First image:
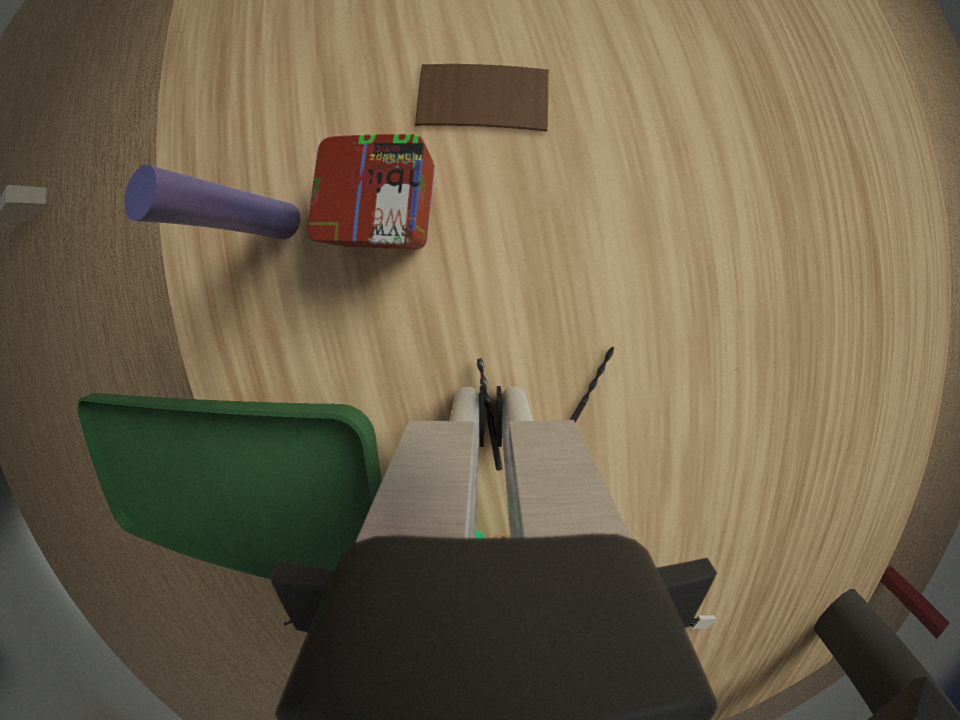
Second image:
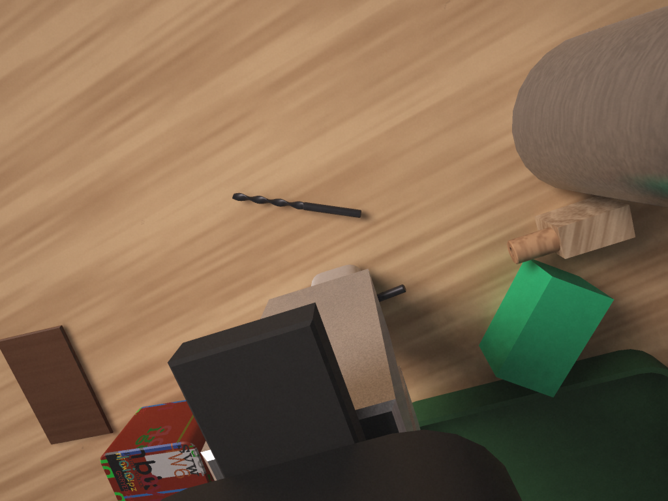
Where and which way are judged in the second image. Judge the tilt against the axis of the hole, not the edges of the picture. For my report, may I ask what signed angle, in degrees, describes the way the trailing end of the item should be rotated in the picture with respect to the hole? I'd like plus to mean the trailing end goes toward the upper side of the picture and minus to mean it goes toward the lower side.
+3°

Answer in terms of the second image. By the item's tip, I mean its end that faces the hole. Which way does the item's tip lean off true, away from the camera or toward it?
Toward
